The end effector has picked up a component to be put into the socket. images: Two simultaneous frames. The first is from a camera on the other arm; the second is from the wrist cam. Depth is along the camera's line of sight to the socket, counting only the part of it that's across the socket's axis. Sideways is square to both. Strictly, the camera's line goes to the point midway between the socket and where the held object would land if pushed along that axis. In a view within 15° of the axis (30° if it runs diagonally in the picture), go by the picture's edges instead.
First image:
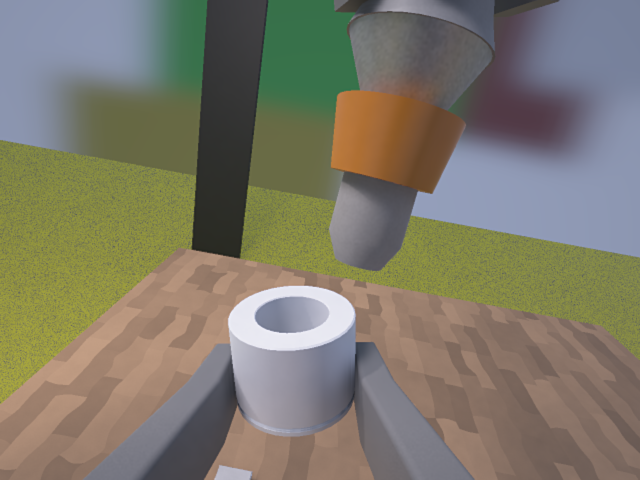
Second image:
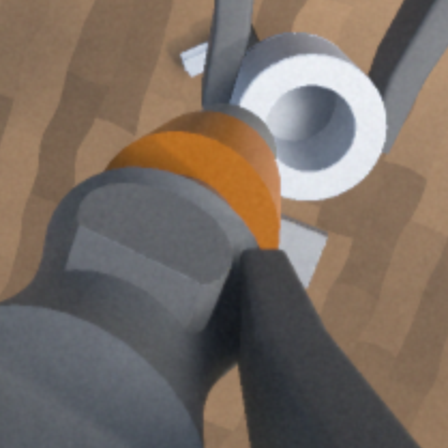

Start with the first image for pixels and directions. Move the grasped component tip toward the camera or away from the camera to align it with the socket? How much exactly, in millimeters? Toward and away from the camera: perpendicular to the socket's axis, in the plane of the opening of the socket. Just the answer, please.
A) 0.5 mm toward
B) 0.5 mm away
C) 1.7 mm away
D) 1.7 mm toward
D
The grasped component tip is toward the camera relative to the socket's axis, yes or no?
No
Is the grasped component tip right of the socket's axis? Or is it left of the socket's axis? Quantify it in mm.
Right, 17.2 mm
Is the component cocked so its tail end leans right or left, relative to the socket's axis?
Right
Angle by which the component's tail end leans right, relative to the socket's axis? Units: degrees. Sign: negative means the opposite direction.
16
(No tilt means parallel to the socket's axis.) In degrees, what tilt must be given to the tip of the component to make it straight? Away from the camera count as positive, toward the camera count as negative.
+10°
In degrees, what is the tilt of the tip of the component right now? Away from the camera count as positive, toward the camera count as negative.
-10°
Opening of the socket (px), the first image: [292, 312]
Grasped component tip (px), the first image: [357, 263]
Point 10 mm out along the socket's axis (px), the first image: [290, 277]
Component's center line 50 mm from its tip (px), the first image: [413, 61]
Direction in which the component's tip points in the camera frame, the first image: [-0.25, 0.96, 0.15]
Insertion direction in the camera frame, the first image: [0.02, 0.95, 0.32]
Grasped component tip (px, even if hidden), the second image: [236, 135]
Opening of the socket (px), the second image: [310, 129]
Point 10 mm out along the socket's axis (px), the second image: [318, 144]
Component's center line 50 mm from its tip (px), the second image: [159, 266]
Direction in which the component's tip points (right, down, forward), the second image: [0.32, -0.28, 0.91]
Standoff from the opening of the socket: 12.9 mm
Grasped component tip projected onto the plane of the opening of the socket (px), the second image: [231, 117]
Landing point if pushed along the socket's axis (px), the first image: [357, 308]
